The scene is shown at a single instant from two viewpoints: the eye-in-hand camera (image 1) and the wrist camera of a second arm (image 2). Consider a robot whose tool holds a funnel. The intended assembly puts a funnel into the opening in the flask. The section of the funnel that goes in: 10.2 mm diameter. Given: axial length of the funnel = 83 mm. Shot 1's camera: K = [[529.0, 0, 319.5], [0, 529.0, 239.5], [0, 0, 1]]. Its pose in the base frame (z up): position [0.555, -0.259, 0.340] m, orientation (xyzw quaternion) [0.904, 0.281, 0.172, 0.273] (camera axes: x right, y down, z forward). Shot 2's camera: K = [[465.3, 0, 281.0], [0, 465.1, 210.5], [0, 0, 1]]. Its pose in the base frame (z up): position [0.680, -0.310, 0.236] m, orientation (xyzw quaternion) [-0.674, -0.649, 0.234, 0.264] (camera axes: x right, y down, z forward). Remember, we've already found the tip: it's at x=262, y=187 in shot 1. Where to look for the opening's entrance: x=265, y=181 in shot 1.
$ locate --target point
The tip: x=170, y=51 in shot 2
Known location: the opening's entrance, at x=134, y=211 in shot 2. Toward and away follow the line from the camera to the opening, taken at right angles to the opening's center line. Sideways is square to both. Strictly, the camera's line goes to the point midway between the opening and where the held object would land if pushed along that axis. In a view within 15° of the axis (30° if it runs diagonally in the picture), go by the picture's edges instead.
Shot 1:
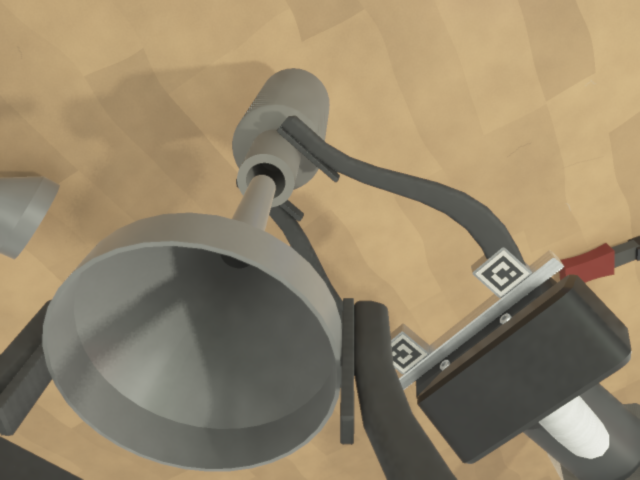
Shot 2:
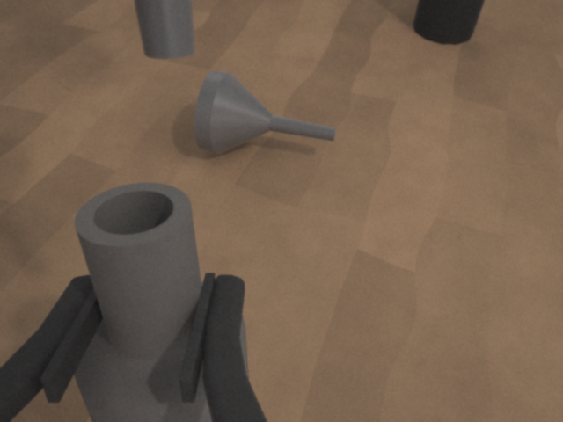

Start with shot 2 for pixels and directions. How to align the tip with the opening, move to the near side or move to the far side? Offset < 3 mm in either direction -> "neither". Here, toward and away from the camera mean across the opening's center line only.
neither

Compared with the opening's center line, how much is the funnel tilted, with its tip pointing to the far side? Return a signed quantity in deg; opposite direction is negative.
0

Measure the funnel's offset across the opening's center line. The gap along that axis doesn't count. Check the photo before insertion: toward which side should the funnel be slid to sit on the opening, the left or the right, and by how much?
The left, 10.5 mm

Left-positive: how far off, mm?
-10.5 mm
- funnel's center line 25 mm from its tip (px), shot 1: x=248, y=223
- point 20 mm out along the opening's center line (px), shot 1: x=257, y=204
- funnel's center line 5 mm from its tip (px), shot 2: x=165, y=18
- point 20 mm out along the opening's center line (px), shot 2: x=112, y=111
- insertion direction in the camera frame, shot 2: [0.00, 0.83, 0.56]
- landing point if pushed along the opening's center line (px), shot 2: x=189, y=200
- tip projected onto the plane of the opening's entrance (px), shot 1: x=274, y=156
